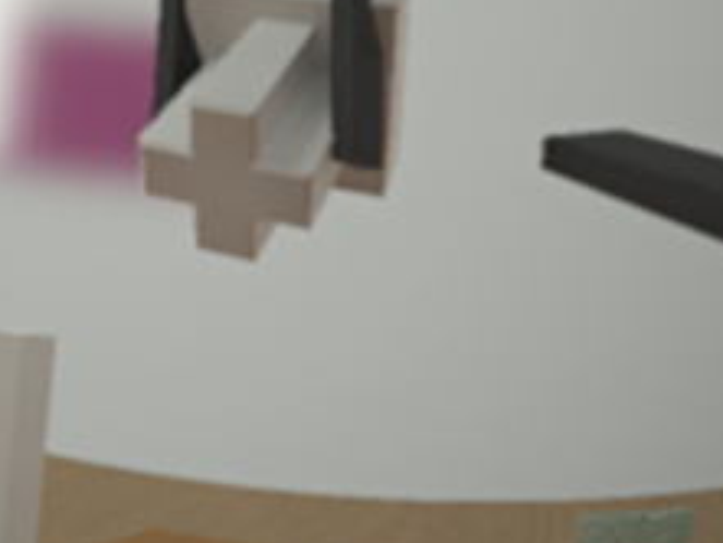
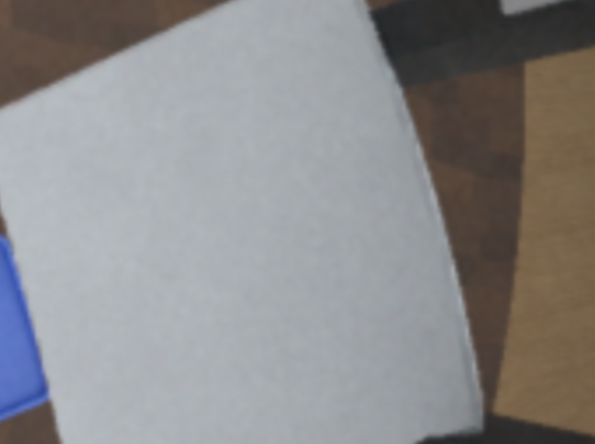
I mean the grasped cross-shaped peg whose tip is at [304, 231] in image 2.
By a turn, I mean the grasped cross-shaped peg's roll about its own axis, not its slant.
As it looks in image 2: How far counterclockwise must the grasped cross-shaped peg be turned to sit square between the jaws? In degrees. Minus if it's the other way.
-17
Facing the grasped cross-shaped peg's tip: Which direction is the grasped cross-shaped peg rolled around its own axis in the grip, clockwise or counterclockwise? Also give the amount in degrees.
17 degrees clockwise
